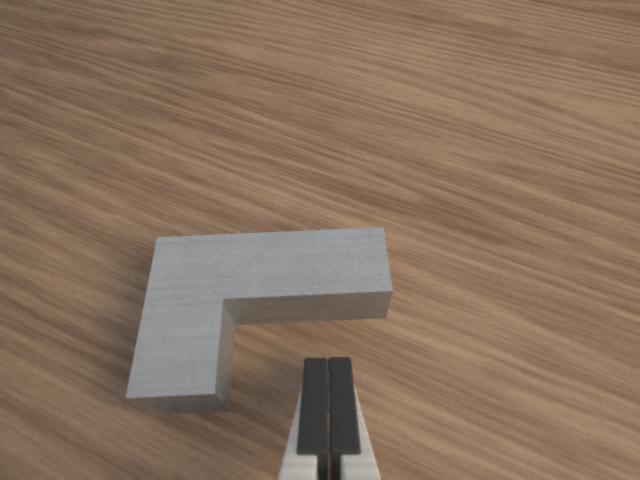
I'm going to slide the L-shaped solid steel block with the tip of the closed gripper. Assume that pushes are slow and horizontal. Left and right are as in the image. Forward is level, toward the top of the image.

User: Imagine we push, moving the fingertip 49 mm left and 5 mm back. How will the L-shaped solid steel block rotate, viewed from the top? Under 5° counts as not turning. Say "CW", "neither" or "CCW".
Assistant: CW

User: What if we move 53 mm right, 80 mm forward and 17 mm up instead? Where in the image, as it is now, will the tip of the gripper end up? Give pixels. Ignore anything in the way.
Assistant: (472, 136)
